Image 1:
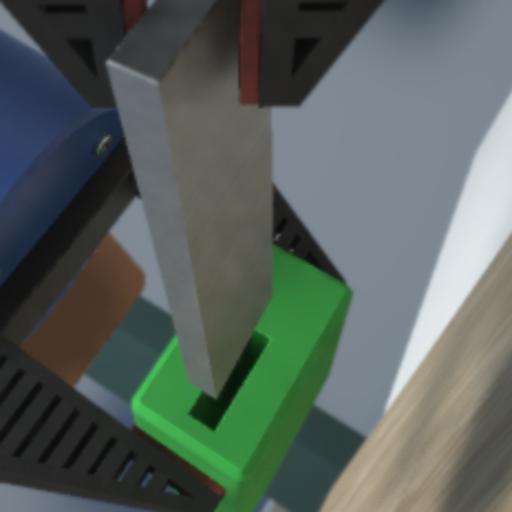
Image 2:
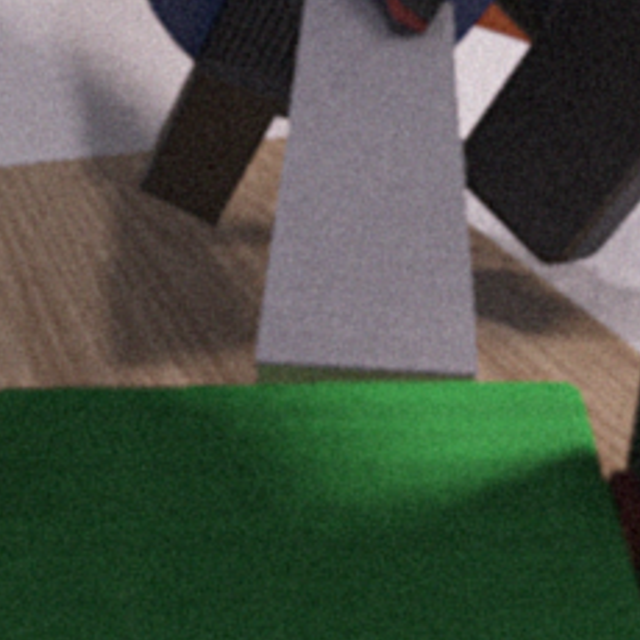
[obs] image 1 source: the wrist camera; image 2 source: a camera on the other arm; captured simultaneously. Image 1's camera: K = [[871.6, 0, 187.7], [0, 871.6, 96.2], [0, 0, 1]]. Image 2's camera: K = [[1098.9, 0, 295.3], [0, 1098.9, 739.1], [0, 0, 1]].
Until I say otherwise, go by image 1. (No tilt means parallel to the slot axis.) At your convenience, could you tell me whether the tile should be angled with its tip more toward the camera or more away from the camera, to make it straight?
Toward

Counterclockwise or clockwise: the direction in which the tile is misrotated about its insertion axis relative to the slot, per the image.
counterclockwise

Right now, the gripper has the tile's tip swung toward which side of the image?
Right

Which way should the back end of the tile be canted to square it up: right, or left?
It should be canted right.

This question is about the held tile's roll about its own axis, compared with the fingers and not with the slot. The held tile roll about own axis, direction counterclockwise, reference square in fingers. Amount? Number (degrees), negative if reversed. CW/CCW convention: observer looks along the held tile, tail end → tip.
-30
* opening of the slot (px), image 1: x=230, y=375
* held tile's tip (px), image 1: x=231, y=339
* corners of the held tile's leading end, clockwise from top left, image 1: x=246, y=283, x=272, y=297, x=216, y=399, x=189, y=383
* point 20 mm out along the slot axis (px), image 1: x=232, y=330
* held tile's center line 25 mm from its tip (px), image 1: x=224, y=274
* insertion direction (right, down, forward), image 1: [0.03, 0.60, 0.80]
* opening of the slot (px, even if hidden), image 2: x=371, y=517
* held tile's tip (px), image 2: x=364, y=393
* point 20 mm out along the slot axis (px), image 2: x=362, y=370
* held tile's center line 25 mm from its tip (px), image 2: x=369, y=242
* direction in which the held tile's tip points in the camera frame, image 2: [-0.06, 0.79, -0.61]
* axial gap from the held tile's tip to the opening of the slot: 16.4 mm
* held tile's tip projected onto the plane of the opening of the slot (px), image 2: x=372, y=517
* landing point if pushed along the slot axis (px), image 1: x=230, y=375
